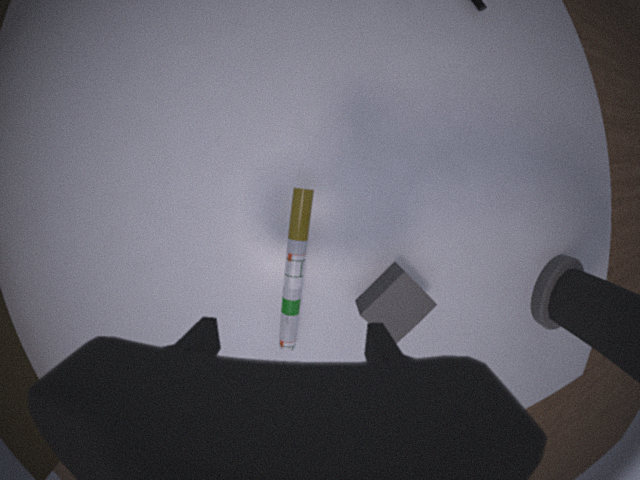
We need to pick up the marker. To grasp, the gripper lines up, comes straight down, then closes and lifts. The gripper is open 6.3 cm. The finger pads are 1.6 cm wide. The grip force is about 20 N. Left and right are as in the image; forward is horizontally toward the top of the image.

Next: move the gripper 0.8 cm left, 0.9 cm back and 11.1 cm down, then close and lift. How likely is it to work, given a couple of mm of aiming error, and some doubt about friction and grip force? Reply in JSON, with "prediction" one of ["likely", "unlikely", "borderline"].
{"prediction": "borderline"}

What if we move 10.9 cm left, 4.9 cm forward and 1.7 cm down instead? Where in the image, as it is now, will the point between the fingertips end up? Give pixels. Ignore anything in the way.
(99, 221)

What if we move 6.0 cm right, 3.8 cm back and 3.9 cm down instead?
(395, 354)

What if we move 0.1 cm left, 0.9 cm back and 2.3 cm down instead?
(292, 329)
